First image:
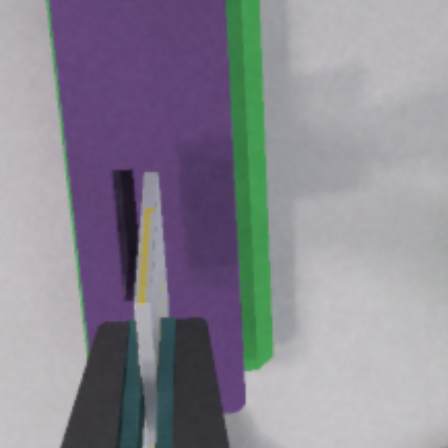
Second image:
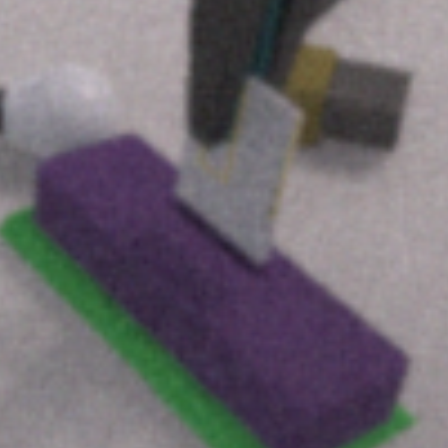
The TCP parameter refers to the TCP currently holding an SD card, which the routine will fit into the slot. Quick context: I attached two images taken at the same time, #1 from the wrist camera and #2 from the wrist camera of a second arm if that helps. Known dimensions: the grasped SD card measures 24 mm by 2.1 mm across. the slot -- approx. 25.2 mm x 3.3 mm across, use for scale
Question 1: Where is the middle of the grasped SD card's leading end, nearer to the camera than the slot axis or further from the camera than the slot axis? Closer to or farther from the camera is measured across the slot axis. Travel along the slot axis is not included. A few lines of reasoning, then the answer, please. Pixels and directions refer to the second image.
The second image: leading end at (219, 225), slot at (216, 236)
The first image: leading end at (156, 239), slot at (128, 237)
Let g be the gap along the axis, d the offset away from the second image's camera, and s the offset to the right in the second image
s ≈ 0.2 mm
In the second image it looks 2.1 mm out along the axis: 0.8 g + 0.6 d = 2.1
In the first image it looks 4.4 mm across the axis (right is positive): -0.63 d - 0.78 s = 4.4
Solving: g = 8.0 mm, d = -7.2 mm
Answer: nearer
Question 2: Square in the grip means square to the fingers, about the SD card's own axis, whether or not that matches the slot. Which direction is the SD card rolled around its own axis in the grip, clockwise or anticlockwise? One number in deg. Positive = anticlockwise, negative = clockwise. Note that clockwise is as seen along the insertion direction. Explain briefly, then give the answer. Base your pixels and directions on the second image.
Across its leading end, its midline runs from (179, 190) to (262, 262)
Square in the fingers, that would run from (179, 190) to (262, 262)
So it's rolled about 0°
Answer: 0
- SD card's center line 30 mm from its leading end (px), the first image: (150, 371)
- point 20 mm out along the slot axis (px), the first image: (121, 316)
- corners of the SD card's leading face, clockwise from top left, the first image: (144, 171), (158, 170), (168, 303), (155, 303)
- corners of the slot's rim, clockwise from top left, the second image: (169, 204), (181, 199), (266, 270), (253, 276)
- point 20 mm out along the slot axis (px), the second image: (233, 151)
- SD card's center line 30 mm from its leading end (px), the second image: (249, 89)
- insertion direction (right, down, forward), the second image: [-0.10, 0.81, 0.58]
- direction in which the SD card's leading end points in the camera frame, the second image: [-0.11, 0.80, 0.59]
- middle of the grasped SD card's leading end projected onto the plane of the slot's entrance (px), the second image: (212, 258)
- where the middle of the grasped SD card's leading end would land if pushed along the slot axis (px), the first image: (158, 210)
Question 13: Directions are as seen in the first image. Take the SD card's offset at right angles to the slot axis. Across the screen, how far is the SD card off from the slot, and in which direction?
4.5 mm to the right
